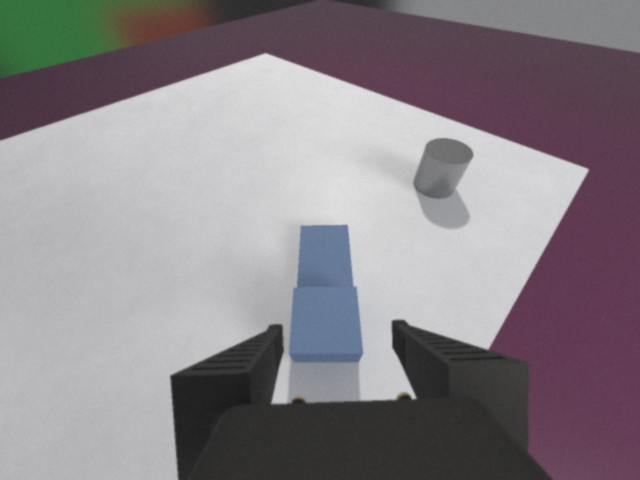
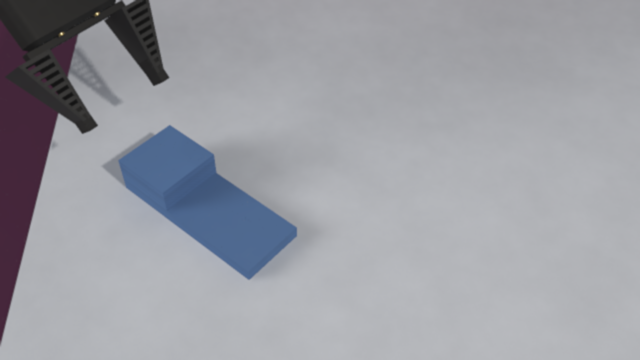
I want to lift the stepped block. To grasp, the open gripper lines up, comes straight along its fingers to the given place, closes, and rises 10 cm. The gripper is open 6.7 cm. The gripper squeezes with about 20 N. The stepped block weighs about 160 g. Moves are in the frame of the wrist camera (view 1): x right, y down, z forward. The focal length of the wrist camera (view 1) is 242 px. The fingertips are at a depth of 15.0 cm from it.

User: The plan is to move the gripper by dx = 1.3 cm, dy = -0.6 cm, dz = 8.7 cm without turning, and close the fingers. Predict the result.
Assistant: A finger hits the stepped block on the way in.

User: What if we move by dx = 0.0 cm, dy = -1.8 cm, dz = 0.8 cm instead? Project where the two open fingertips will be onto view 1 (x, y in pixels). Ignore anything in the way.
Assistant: [285, 306] and [387, 302]

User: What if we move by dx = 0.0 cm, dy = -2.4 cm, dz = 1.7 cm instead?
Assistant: [287, 293] and [384, 289]

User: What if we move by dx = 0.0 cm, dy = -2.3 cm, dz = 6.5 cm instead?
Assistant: [294, 282] and [369, 280]

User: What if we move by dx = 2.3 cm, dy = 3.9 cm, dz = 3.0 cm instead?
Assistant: [319, 374] and [409, 371]

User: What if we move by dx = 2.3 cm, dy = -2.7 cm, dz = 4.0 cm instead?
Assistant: [320, 282] and [405, 279]

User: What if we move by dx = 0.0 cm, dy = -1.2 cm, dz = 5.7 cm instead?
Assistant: [293, 296] and [371, 293]

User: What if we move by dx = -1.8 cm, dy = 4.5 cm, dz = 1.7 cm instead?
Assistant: [260, 393] and [358, 390]
